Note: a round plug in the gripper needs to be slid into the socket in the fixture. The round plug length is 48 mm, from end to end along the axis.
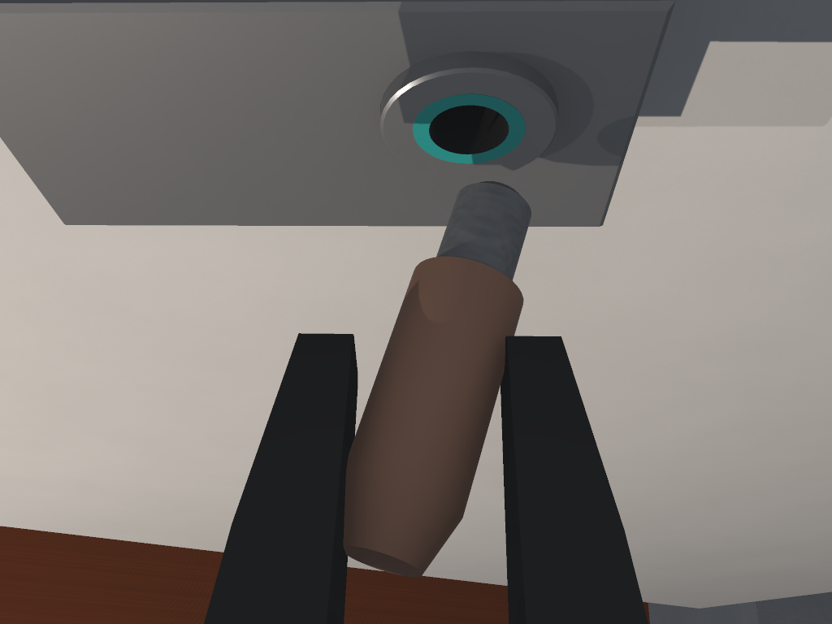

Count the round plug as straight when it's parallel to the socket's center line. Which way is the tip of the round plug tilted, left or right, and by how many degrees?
Right, 16 degrees
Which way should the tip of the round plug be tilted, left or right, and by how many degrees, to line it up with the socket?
Left, 16 degrees
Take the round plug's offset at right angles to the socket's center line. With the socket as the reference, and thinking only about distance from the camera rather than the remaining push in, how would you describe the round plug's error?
Further from the camera than the target
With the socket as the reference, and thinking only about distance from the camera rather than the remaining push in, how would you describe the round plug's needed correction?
Closer to the camera
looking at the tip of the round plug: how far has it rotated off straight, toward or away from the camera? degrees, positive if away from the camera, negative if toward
+3°
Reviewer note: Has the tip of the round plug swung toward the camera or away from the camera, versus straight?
The tip has swung 3° away from the camera.
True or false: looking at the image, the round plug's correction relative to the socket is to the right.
False
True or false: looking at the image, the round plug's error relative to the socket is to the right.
True
